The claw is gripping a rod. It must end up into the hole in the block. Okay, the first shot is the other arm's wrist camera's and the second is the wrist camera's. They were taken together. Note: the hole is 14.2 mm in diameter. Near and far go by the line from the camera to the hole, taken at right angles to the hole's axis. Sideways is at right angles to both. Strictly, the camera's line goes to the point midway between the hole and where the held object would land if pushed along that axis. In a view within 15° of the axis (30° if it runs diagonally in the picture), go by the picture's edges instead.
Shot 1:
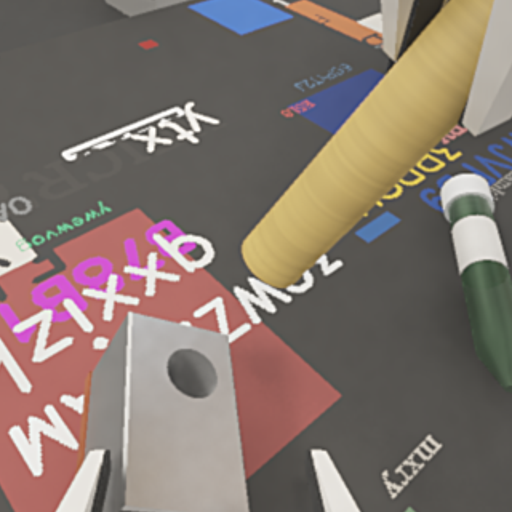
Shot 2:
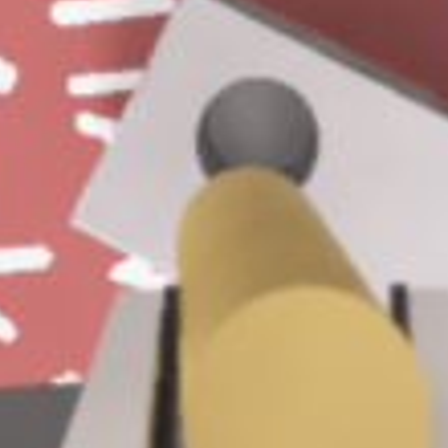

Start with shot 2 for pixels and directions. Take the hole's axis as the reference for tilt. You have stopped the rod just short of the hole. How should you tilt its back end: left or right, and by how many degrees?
Left, 3.8°
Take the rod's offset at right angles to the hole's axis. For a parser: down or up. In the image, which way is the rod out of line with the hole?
down
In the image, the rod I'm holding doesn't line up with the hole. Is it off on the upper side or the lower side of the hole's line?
lower
